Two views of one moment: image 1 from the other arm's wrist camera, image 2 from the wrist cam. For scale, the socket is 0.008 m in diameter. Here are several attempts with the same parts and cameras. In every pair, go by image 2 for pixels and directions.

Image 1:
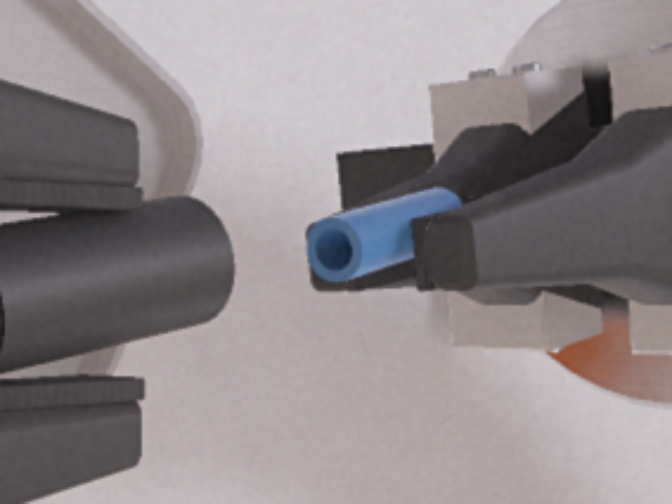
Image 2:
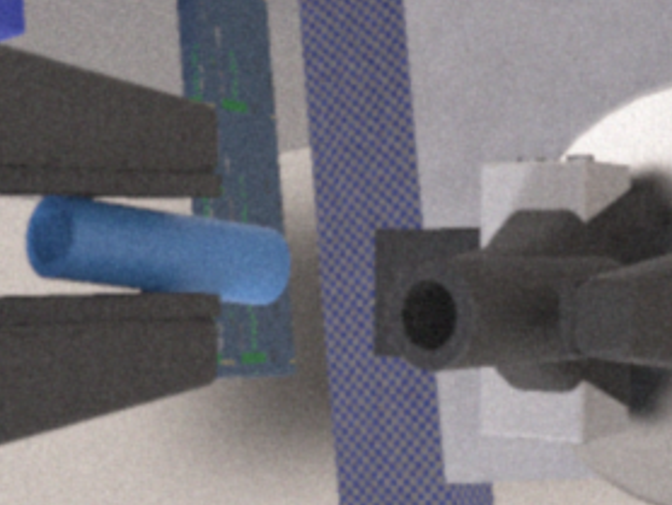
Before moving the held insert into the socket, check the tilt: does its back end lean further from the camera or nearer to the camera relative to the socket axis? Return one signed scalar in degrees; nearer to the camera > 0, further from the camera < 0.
-1
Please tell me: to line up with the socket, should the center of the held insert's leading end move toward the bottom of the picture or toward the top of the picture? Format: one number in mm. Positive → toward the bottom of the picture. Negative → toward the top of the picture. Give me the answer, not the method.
5.7

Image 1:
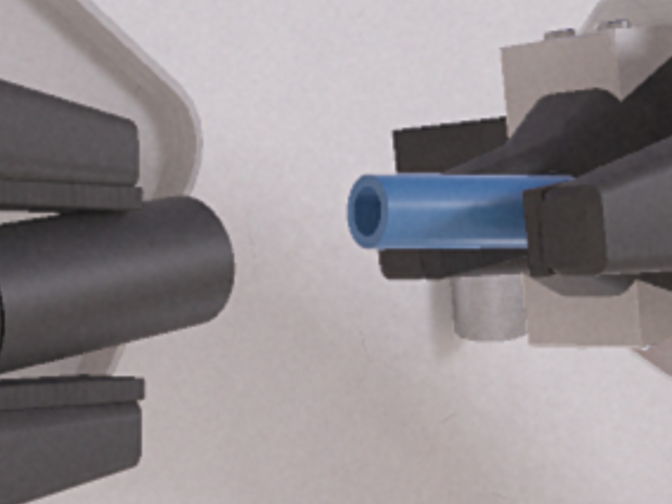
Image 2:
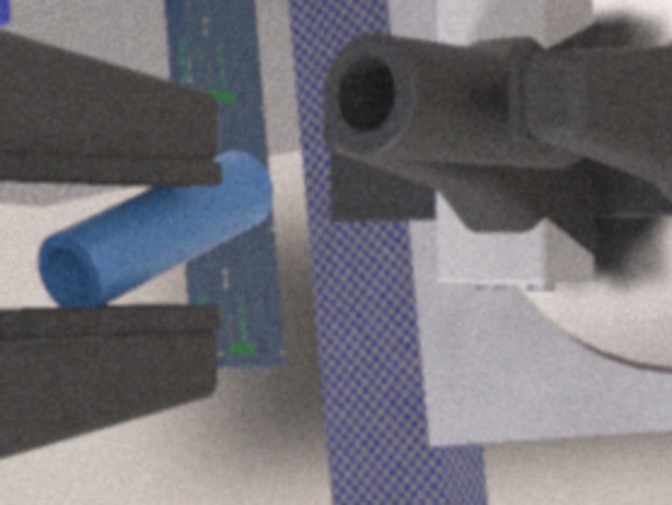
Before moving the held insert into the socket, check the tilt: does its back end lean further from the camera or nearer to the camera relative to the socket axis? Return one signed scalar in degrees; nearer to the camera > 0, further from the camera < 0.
10
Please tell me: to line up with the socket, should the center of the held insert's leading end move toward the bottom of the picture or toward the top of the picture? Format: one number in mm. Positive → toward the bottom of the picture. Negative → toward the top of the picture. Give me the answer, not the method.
-10.4

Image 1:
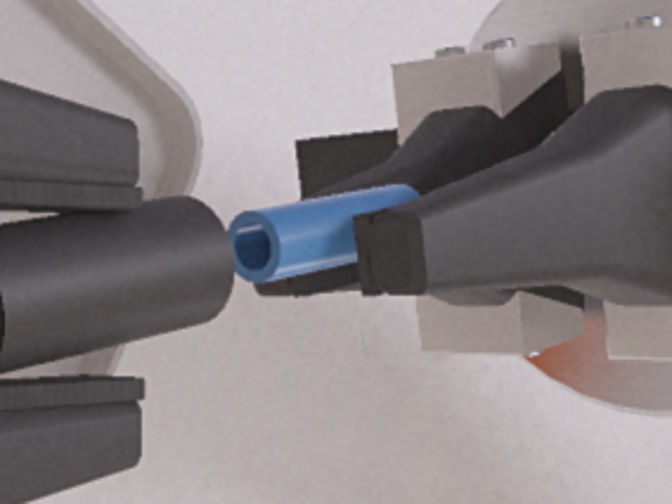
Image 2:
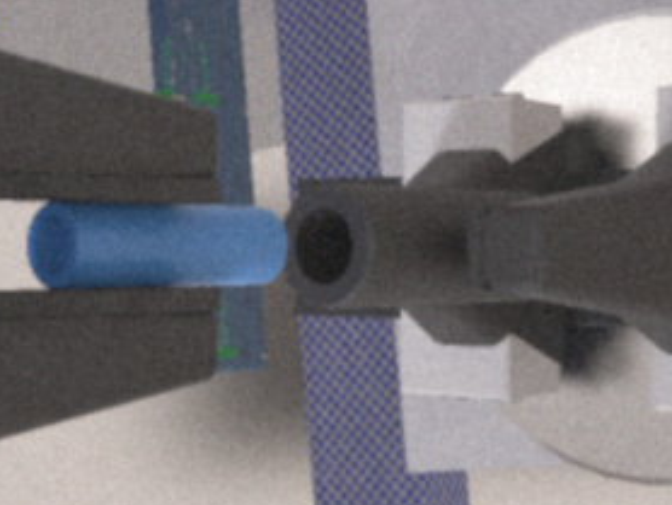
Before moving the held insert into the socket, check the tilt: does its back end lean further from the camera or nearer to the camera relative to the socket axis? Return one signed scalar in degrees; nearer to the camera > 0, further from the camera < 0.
0
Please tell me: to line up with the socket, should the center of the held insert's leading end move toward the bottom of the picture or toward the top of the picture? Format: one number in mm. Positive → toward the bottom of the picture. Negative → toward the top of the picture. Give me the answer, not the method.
0.1

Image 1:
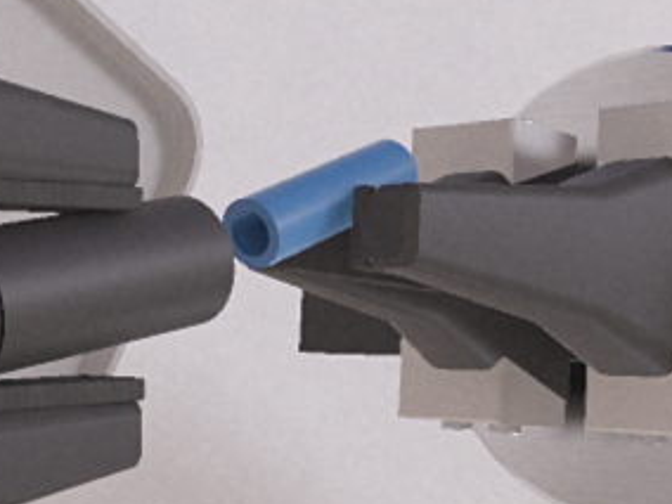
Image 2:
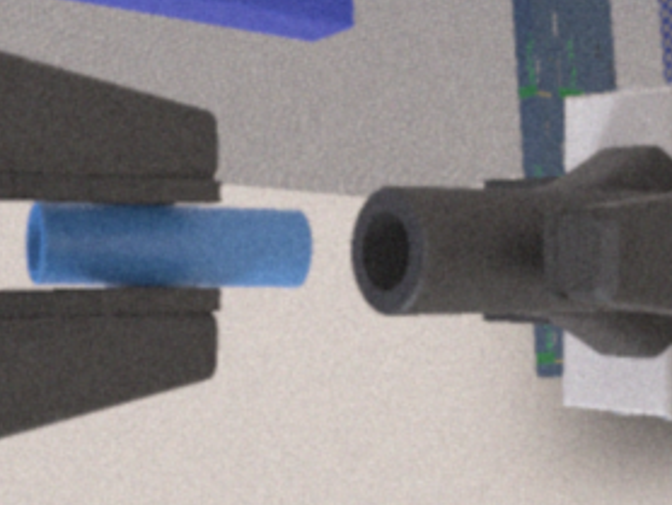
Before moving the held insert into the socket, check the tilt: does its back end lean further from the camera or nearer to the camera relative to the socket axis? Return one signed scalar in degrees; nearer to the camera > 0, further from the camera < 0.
-9
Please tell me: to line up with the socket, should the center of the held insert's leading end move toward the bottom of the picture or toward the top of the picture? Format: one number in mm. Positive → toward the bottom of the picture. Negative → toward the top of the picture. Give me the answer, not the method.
0.2

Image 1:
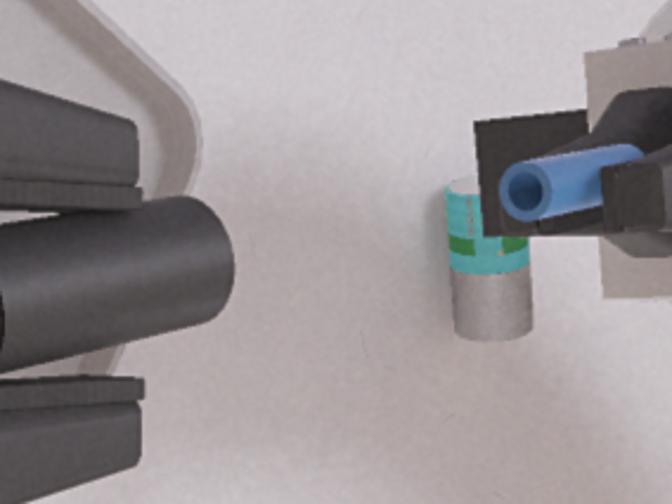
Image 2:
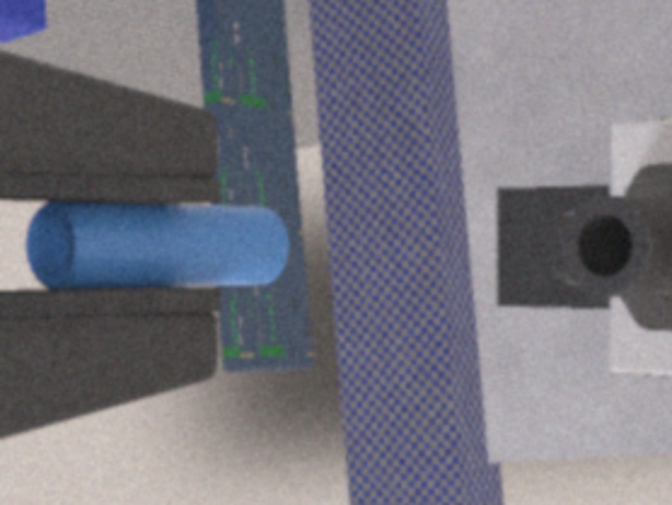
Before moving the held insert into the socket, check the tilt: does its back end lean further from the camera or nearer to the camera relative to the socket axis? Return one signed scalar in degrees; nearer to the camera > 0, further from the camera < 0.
0
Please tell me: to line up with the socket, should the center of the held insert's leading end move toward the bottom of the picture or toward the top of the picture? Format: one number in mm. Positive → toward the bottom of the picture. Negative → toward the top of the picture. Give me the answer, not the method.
0.0

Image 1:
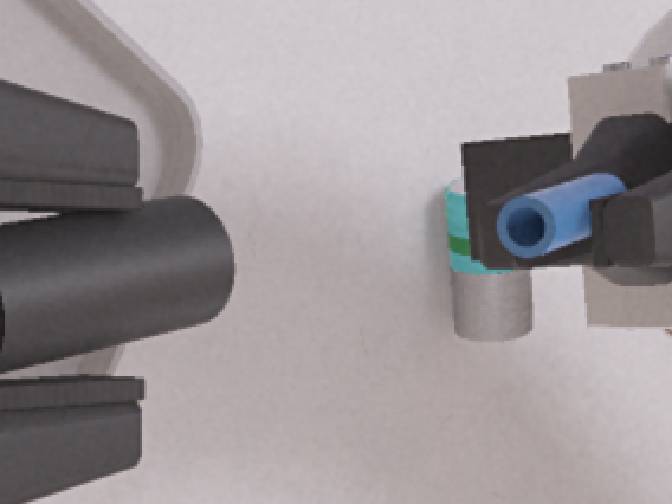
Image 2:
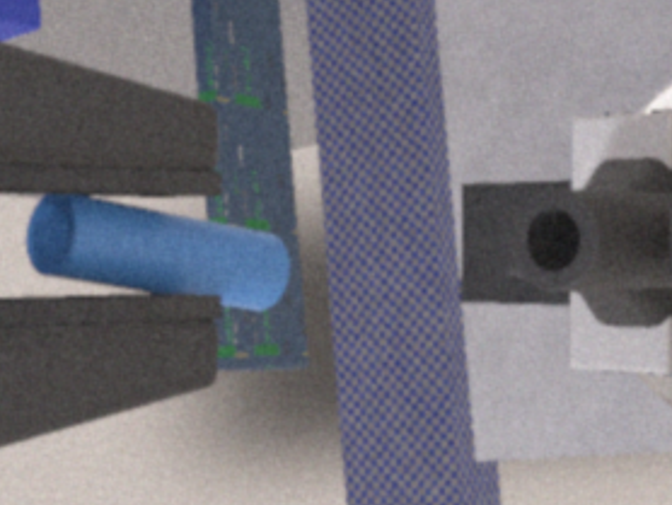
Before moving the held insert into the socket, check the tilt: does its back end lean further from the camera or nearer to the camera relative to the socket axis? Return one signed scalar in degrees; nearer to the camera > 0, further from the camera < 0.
-1
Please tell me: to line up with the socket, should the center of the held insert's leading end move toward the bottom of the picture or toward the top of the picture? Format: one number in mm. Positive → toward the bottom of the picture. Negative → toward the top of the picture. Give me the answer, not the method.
-3.4
